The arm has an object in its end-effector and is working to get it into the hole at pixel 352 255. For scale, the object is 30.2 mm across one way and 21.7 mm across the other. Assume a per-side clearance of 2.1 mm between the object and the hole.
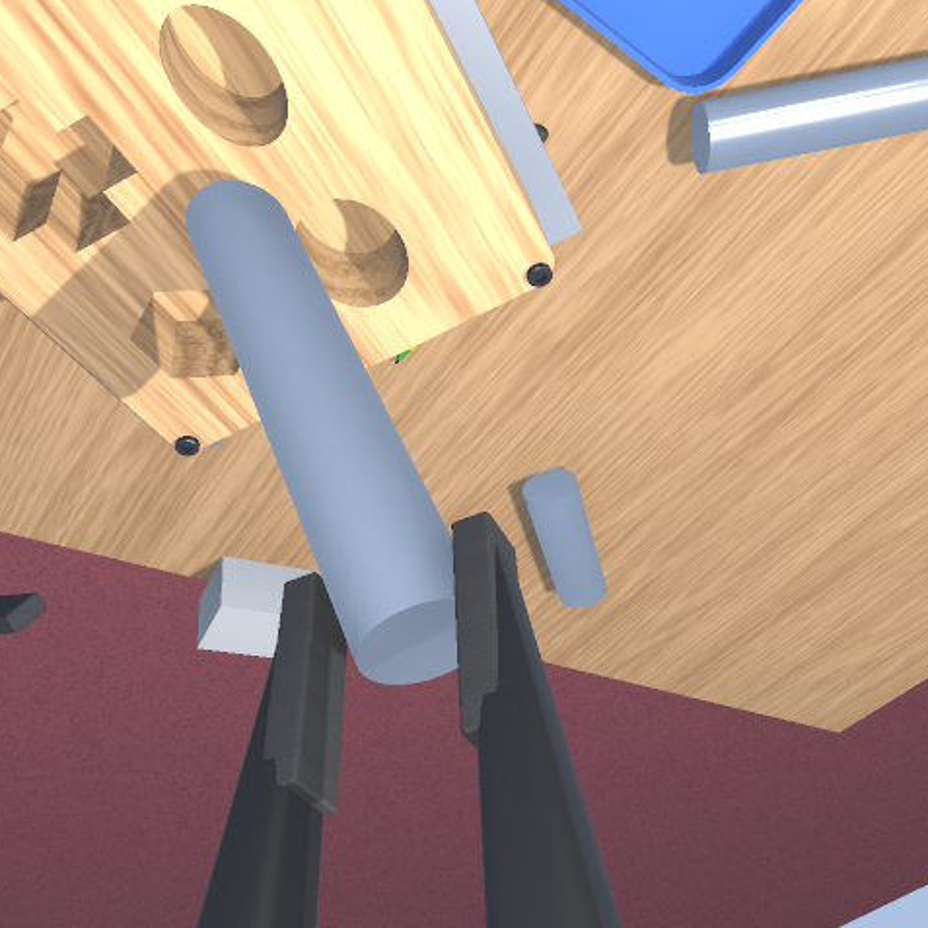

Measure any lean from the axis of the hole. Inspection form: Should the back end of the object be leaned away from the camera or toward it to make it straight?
The back end should be leaned 5.3° toward the camera.
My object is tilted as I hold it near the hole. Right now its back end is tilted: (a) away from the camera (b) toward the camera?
a
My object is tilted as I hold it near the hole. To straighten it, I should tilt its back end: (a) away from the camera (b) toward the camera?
b
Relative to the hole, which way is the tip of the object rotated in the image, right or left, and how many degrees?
Left, 15.3 degrees
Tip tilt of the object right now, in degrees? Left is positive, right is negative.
+15.3°
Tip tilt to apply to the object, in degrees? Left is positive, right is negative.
-15.3°
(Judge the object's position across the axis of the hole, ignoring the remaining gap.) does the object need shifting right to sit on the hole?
yes
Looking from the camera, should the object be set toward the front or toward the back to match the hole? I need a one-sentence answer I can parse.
It should be set toward the back.
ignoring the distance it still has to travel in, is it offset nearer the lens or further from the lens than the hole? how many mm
nearer the lens, 13.0 mm
